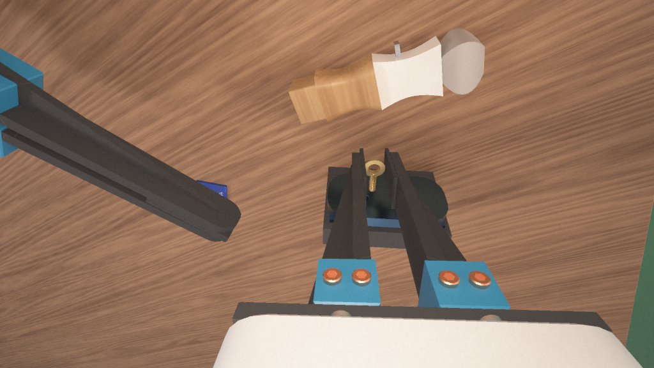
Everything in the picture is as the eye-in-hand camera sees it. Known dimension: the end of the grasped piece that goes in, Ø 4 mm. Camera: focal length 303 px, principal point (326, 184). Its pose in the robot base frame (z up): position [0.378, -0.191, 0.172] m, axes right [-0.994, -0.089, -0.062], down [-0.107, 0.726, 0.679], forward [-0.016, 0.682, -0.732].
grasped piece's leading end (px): (372, 189)
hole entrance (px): (365, 197)
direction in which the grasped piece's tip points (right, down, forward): [0.05, 0.70, 0.71]
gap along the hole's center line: 1.2 mm
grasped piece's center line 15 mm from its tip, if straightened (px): (375, 171)
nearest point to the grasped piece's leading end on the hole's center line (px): (365, 196)
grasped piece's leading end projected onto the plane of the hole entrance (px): (371, 190)
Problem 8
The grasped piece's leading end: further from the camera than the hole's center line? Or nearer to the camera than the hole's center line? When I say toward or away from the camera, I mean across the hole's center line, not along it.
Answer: further
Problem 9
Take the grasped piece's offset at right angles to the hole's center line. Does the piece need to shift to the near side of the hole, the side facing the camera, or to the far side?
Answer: near
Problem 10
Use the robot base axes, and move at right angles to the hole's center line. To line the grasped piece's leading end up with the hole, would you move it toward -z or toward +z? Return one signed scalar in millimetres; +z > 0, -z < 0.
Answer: +6.6
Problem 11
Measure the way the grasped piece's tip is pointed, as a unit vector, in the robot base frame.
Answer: [-0.13, 0.99, -0.05]
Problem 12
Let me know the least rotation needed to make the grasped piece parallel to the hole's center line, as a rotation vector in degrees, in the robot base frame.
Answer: [3, 0, -3]
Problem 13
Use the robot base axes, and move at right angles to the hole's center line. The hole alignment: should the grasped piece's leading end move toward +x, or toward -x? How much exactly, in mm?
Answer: +x, 4.2 mm
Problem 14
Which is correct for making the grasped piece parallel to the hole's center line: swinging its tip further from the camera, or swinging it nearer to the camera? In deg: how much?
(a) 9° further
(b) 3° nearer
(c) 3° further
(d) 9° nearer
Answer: b
